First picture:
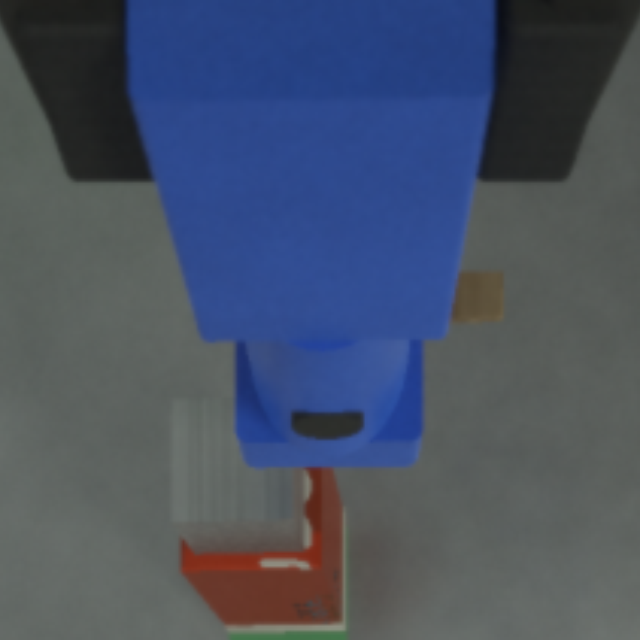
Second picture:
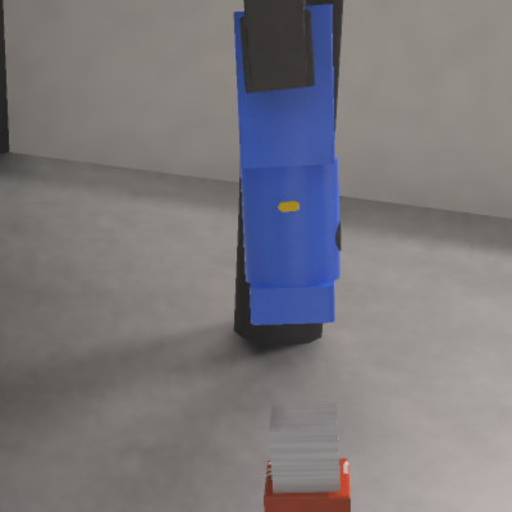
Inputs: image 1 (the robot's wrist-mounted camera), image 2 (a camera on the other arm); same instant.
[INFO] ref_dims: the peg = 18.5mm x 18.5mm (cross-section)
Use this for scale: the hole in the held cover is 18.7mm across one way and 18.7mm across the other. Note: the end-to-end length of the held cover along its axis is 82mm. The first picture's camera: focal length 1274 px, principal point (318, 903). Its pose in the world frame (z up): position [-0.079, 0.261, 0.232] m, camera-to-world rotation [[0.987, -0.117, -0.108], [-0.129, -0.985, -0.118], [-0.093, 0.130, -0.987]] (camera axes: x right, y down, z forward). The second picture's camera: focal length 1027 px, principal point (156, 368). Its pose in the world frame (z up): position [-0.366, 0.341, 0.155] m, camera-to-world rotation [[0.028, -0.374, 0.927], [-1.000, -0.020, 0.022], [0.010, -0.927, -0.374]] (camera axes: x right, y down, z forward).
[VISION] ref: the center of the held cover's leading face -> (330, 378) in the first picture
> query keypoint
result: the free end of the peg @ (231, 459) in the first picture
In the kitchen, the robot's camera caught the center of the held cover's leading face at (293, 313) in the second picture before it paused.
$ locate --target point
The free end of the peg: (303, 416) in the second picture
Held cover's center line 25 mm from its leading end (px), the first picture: (326, 293)
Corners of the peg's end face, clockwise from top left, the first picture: (170, 399), (292, 395), (292, 519), (171, 522)
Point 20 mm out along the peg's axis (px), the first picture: (207, 410)
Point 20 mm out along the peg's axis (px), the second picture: (299, 349)
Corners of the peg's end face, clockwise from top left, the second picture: (271, 404), (336, 402), (337, 429), (268, 431)
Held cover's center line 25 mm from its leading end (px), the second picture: (291, 226)
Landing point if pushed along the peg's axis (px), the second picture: (298, 392)
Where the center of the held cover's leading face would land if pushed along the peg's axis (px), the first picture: (344, 443)
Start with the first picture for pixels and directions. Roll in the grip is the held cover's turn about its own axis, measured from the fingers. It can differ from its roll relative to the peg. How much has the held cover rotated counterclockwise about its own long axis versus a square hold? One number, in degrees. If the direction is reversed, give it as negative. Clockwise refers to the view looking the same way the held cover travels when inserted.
0
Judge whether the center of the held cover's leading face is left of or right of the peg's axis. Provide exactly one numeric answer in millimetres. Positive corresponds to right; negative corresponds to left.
17
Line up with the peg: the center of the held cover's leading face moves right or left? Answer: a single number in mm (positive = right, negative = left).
-17
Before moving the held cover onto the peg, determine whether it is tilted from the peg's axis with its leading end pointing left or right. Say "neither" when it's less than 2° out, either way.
Left
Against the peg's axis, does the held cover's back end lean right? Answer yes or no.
Yes
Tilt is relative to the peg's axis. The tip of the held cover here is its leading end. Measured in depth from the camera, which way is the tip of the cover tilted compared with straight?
Away from the camera
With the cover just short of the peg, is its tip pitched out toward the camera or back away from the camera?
Back away from the camera
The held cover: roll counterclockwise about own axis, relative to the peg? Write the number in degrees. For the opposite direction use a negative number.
0
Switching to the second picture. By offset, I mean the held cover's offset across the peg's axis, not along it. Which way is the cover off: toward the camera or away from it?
Away from the camera, 17 mm.
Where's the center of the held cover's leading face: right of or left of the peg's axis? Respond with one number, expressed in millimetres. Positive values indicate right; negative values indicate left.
-1
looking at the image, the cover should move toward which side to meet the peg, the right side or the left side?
the right side
